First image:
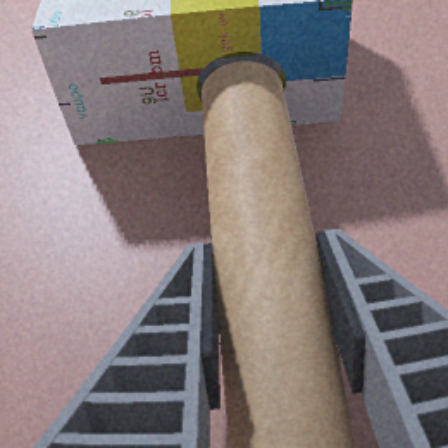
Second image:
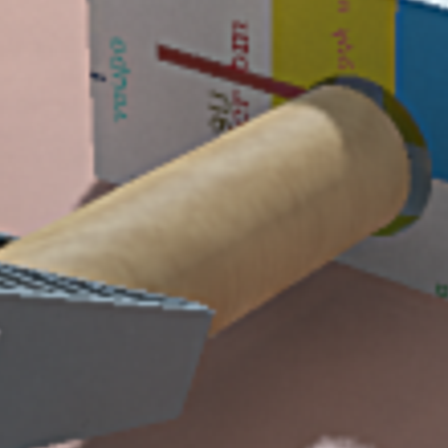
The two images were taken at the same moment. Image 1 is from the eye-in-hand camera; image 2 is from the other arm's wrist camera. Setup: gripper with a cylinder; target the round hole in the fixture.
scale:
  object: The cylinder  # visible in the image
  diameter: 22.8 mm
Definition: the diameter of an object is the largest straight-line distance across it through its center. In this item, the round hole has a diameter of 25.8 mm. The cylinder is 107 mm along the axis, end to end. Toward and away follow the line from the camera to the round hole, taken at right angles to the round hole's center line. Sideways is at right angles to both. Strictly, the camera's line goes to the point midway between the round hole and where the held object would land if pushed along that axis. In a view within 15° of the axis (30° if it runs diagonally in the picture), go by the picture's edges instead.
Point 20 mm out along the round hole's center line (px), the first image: (248, 138)
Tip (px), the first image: (242, 92)
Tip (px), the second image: (346, 158)
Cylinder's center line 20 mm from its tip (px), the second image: (260, 208)
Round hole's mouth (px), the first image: (241, 86)
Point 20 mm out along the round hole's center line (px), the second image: (275, 206)
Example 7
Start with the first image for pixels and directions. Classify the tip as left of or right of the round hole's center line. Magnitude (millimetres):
0.0 mm
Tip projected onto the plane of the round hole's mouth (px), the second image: (360, 150)
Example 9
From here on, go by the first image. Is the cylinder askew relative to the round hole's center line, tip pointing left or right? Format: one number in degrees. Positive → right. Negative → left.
-1
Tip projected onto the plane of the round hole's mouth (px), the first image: (241, 83)
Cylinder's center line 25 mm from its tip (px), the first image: (252, 160)
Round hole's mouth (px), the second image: (361, 156)
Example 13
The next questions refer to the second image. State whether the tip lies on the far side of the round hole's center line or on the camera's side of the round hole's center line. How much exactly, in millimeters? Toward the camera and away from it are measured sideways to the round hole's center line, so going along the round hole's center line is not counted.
0.6 mm to the camera's side
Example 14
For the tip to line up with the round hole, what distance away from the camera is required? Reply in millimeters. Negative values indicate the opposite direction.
0.6
